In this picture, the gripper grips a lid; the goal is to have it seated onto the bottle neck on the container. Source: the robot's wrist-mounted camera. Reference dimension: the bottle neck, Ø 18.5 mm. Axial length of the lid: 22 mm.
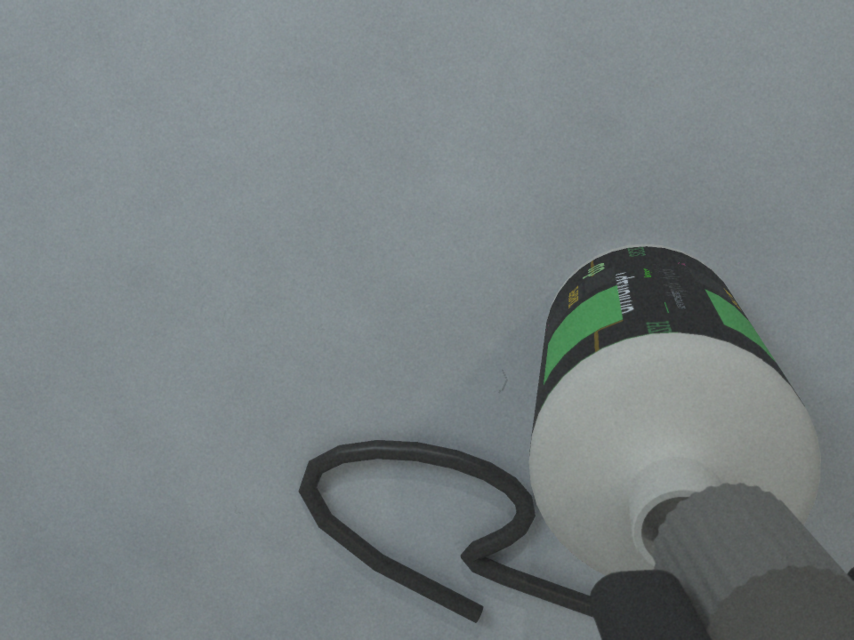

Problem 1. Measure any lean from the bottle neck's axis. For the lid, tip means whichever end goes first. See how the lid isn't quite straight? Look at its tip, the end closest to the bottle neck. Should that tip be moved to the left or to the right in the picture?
Right
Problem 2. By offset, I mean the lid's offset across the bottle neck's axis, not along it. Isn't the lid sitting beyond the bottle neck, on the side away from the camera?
No
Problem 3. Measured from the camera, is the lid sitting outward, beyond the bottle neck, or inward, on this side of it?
Inward
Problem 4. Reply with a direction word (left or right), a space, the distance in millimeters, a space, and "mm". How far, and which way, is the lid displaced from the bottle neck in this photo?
right 6.0 mm
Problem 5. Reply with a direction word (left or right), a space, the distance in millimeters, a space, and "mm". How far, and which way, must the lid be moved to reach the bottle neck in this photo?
left 6.0 mm
